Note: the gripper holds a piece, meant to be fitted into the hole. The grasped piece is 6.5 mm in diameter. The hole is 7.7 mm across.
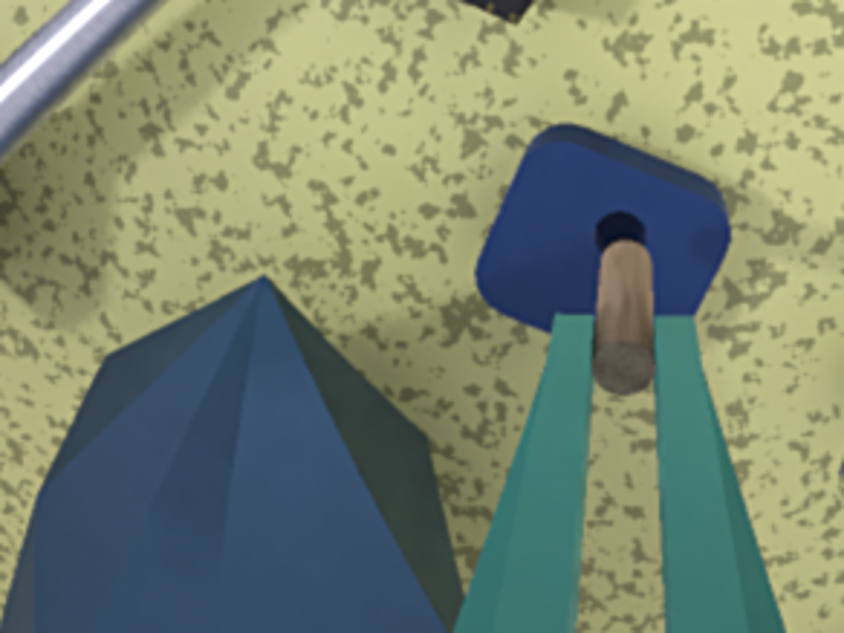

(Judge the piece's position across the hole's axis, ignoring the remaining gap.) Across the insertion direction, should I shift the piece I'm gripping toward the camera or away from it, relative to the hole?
I should shift it away from the camera.
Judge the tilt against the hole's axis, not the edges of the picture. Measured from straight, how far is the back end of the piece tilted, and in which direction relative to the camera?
3.0°, toward the camera
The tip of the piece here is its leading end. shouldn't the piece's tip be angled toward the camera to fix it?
yes
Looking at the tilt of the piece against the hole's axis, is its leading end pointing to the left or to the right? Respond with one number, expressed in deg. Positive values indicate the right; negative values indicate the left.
-1.2
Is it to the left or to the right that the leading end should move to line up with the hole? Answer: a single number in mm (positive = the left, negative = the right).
+1.1
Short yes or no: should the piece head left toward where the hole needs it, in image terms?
Yes
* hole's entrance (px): (620, 236)
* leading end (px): (626, 264)
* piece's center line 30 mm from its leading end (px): (623, 366)
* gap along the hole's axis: 14.2 mm
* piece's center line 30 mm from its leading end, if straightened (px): (616, 378)
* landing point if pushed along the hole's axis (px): (629, 224)
